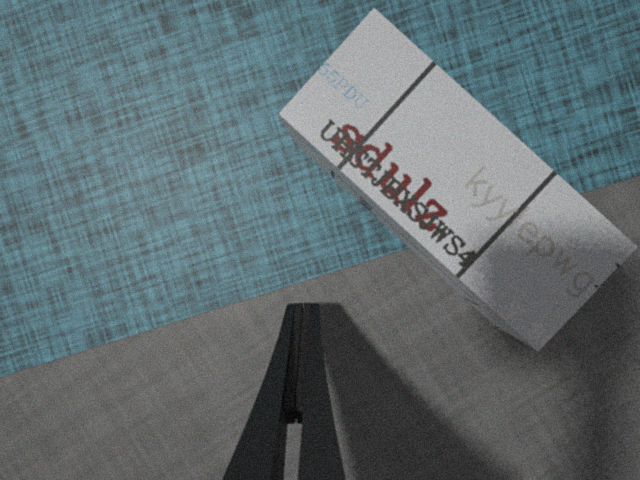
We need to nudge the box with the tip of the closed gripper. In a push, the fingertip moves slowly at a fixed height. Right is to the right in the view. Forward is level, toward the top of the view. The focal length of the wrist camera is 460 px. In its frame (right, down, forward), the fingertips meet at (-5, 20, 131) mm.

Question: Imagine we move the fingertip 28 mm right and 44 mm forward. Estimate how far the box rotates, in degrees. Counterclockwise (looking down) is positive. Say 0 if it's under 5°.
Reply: -25
